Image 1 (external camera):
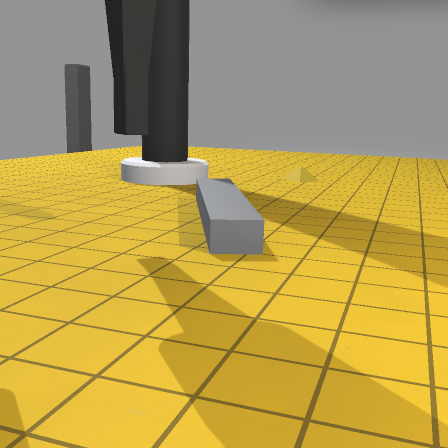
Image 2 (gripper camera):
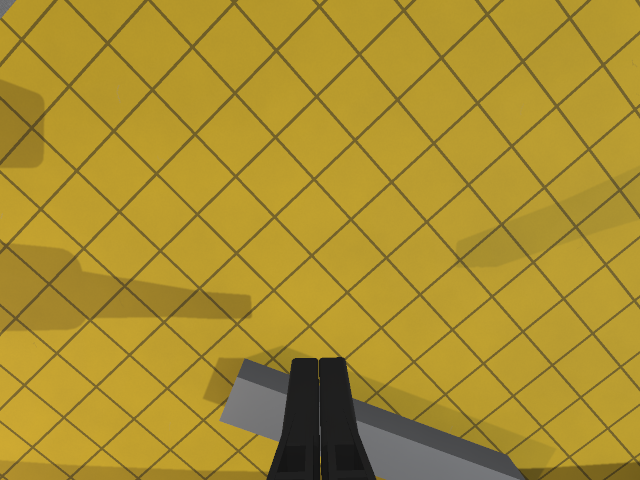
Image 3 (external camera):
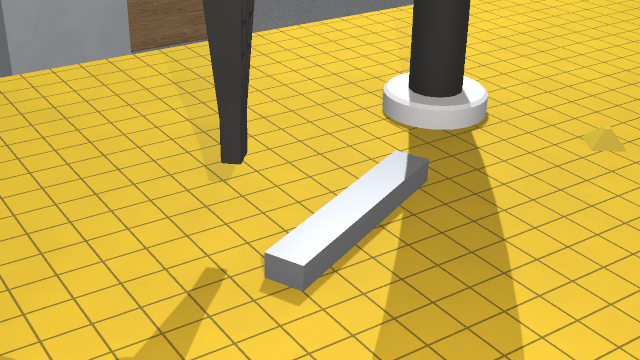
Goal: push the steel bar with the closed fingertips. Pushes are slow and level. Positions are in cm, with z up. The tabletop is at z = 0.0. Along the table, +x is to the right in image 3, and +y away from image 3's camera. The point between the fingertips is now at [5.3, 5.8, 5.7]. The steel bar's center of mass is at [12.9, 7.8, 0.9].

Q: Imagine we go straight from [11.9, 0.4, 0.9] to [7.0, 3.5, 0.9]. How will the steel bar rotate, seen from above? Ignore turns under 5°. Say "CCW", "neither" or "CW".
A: CW
